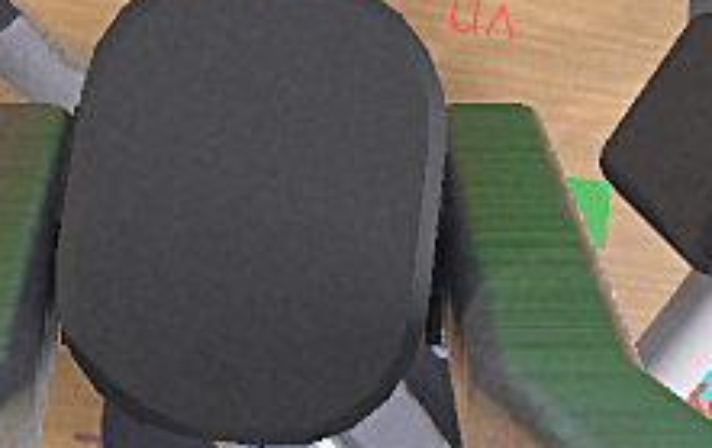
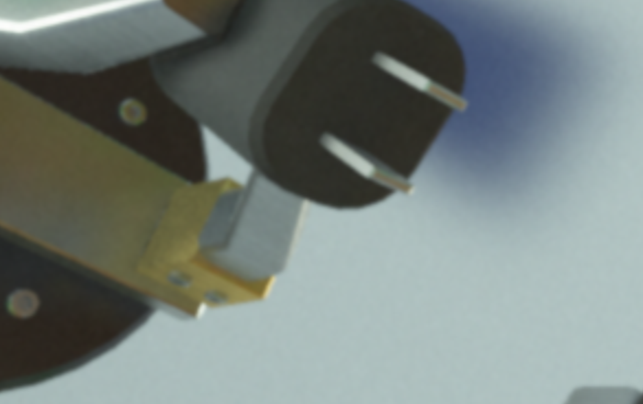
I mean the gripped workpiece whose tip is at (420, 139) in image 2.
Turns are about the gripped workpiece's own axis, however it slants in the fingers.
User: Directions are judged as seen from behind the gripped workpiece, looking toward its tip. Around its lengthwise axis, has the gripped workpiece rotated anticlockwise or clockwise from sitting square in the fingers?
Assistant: Clockwise
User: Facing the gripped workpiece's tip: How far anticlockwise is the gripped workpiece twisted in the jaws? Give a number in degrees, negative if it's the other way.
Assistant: 8
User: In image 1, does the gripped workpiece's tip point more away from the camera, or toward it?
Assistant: Away
